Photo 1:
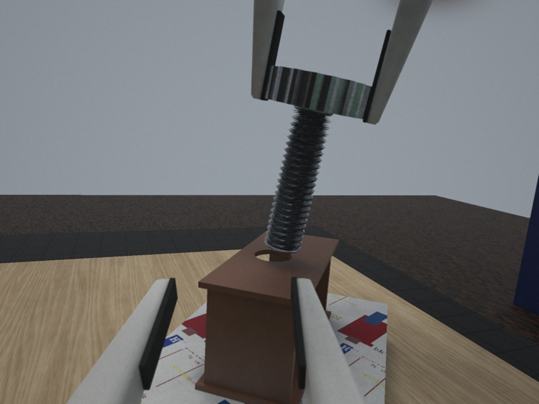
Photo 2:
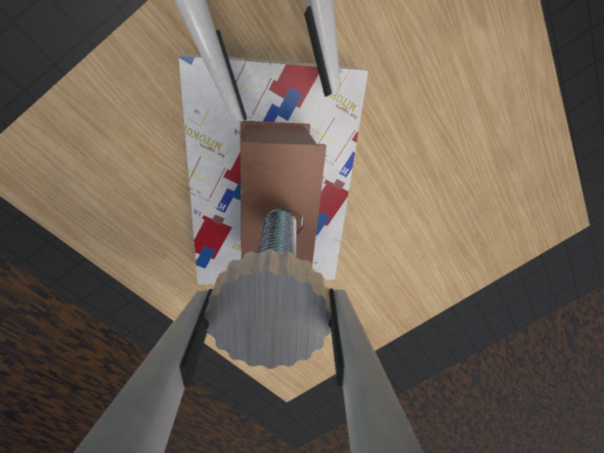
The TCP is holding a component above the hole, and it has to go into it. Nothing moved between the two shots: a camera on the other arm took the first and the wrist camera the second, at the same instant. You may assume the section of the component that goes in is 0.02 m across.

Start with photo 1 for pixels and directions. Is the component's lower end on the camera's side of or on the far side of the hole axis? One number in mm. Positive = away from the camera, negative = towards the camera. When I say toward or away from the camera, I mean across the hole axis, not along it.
-6.3
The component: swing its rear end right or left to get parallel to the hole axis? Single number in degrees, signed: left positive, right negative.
8
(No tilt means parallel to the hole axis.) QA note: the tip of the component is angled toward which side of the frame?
Left
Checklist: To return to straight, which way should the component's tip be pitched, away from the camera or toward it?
The tip should be pitched 5° toward the camera.
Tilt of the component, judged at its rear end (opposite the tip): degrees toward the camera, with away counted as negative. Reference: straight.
5°
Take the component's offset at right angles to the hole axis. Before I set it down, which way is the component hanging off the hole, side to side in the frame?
Right
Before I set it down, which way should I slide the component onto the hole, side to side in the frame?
Left
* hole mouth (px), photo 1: (273, 255)
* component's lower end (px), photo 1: (282, 246)
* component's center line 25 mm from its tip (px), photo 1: (292, 201)
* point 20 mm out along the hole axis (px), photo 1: (275, 220)
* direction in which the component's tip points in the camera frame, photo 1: [-0.20, 0.94, 0.28]
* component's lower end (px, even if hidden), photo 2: (280, 223)
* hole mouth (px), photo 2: (287, 224)
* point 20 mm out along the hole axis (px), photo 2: (291, 240)
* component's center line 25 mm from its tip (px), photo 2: (278, 243)
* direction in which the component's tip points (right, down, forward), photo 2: [-0.01, -0.45, 0.90]
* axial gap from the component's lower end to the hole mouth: 7.5 mm
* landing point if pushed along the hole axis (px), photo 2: (279, 217)
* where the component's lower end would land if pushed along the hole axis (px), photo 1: (281, 259)
